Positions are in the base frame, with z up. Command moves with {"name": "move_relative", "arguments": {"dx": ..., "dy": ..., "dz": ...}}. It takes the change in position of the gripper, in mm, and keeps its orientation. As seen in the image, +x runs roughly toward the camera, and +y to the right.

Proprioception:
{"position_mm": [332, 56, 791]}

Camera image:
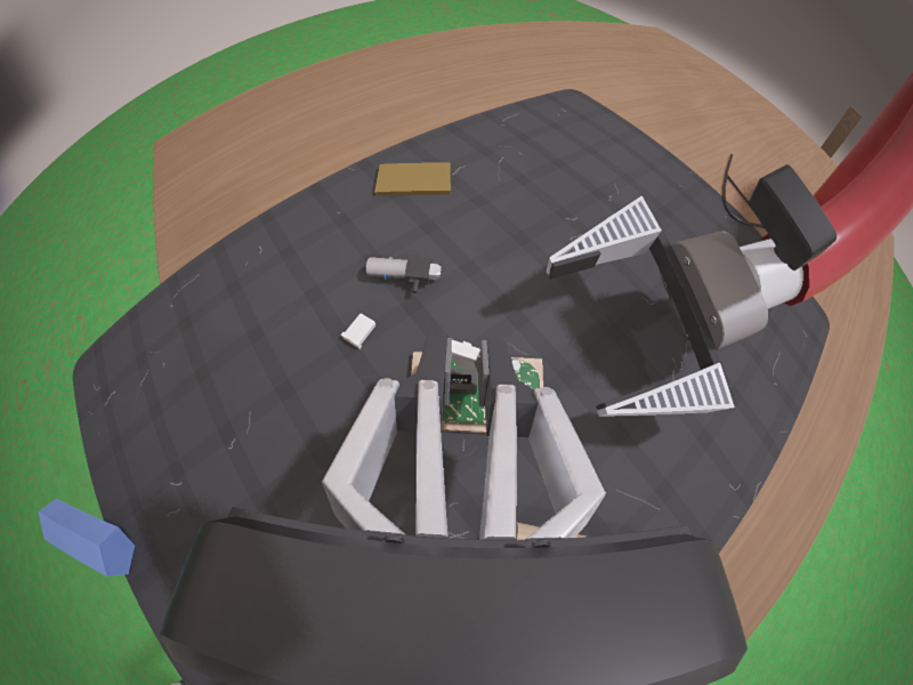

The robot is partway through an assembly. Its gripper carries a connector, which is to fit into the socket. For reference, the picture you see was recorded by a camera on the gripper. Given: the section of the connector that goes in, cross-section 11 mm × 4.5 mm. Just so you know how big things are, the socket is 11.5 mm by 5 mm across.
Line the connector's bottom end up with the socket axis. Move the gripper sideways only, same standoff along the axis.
{"name": "move_relative", "arguments": {"dx": 1, "dy": -3, "dz": 0}}
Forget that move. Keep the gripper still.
{"name": "move_relative", "arguments": {"dx": 0, "dy": 0, "dz": 0}}
